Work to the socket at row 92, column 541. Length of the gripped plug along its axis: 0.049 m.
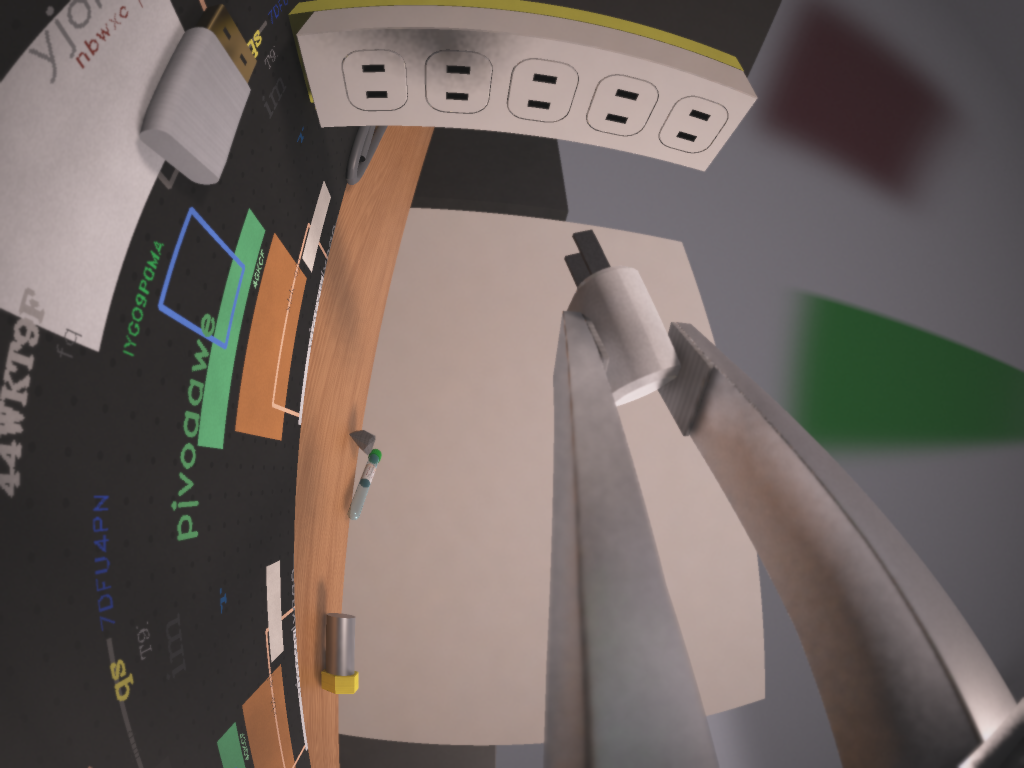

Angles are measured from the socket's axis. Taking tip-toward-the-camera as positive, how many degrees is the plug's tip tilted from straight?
4 degrees
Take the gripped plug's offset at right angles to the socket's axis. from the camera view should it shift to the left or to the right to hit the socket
to the left
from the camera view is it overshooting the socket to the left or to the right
to the right
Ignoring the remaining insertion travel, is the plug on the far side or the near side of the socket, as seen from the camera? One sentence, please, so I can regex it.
It is on the far side.
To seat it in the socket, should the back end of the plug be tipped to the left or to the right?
left
